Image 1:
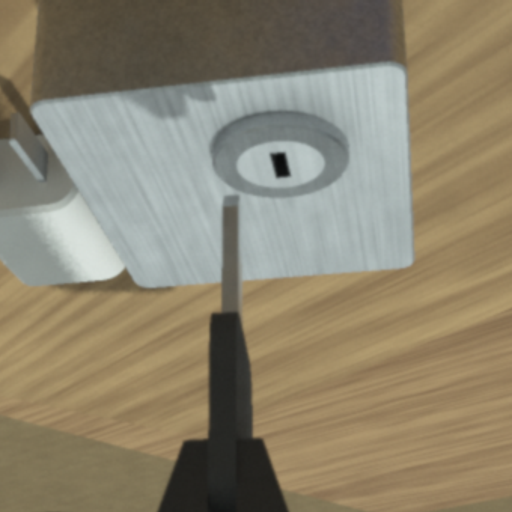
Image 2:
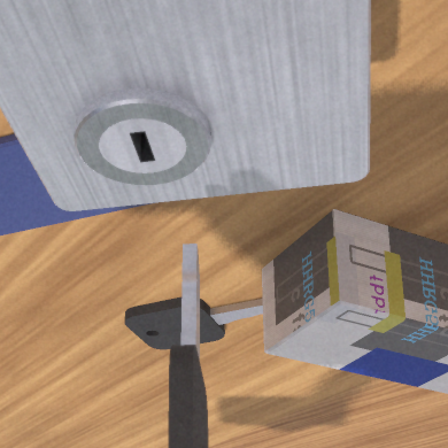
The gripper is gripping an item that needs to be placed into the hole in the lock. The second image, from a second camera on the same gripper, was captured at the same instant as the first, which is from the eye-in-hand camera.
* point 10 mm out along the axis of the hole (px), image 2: (141, 204)
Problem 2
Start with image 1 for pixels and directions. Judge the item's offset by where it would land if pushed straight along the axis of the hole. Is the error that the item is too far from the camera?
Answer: No
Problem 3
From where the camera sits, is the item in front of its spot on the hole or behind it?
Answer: in front
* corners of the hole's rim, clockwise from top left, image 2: (129, 132), (145, 130), (155, 160), (140, 162)
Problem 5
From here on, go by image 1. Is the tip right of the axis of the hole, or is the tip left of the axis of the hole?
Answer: left
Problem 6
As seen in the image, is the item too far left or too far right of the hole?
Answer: Too far left
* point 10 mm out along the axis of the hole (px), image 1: (281, 225)
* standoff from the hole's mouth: 11.3 mm
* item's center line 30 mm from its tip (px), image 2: (190, 431)
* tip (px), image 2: (190, 247)
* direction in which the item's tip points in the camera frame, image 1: [0.01, -0.93, 0.36]
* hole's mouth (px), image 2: (142, 146)
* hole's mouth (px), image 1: (280, 165)
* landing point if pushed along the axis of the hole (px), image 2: (190, 185)
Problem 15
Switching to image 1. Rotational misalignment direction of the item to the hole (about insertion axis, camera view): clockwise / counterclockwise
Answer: clockwise
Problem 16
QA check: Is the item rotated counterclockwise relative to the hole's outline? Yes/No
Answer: No
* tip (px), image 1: (232, 199)
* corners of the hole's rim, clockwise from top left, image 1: (269, 152), (285, 151), (291, 176), (275, 178)
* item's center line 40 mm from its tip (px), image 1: (232, 487)
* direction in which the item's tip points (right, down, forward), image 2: [0.01, -0.93, 0.36]
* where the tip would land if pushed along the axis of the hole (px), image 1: (232, 127)
